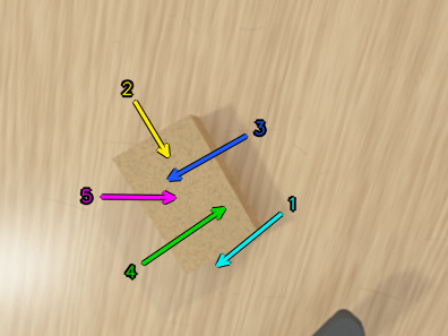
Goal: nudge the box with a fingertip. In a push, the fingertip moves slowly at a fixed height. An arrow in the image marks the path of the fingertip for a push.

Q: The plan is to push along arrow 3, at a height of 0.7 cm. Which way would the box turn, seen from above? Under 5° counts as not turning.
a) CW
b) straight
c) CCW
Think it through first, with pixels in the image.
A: The push goes from [245, 136] to [169, 178].
In the image, it goes mostly left.
The center of mass is at [192, 196].
The push's line passes above the center of mass.
Pushing left, above the center of mass, turns it counterclockwise.
Answer: c
